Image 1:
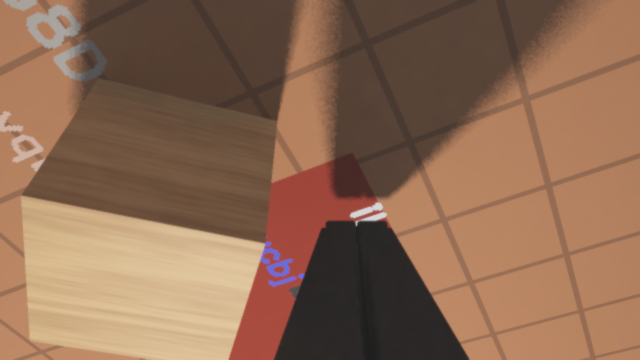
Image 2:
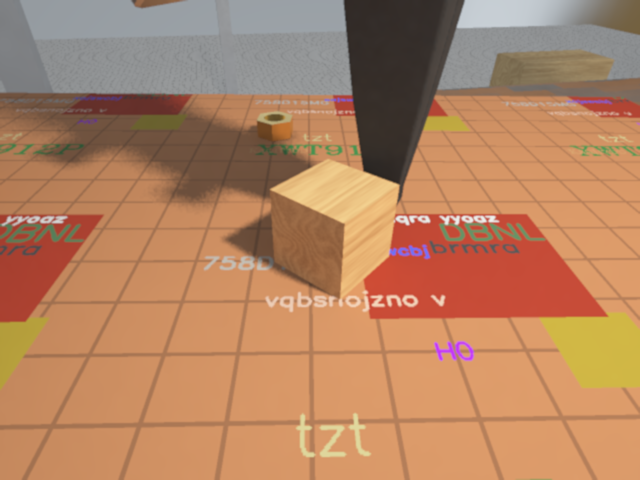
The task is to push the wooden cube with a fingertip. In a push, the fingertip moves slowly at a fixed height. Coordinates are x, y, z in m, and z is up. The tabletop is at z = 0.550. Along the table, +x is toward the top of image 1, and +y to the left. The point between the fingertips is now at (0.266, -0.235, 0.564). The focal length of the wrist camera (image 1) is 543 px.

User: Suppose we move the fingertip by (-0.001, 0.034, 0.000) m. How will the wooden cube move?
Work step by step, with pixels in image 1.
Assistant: The push goes from (354, 244) to (214, 247).
In image 1, it goes mostly left.
The center of mass is at (161, 224). Projected to the push's height, it's at (167, 205).
The push's line passes below the center of mass.
Pushing left, below the center of mass, turns it clockwise.
Answer: It slides, and turns clockwise by about 15° (seen from above).
